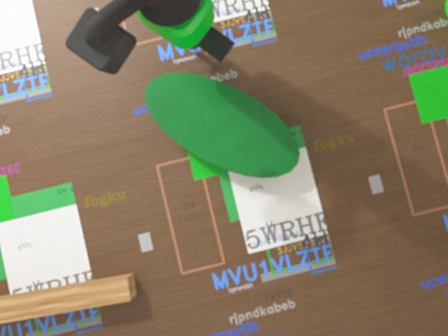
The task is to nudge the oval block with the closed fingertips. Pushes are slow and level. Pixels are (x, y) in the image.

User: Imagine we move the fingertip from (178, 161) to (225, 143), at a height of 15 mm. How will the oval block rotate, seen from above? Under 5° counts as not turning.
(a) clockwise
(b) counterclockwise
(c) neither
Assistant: b
